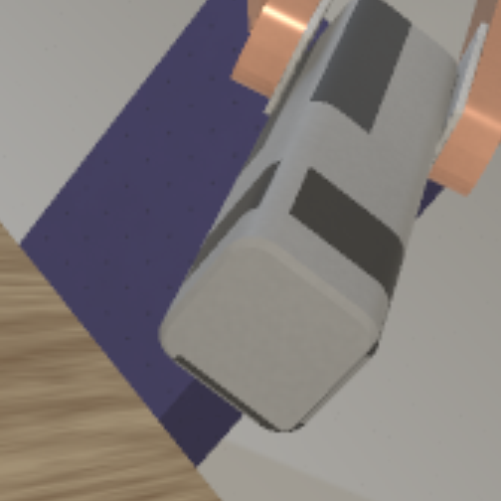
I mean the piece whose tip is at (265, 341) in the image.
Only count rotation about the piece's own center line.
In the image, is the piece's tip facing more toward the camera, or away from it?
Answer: toward
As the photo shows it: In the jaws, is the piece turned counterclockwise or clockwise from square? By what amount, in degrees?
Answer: clockwise, 12°
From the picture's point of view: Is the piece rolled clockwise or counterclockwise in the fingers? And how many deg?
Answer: clockwise, 12°
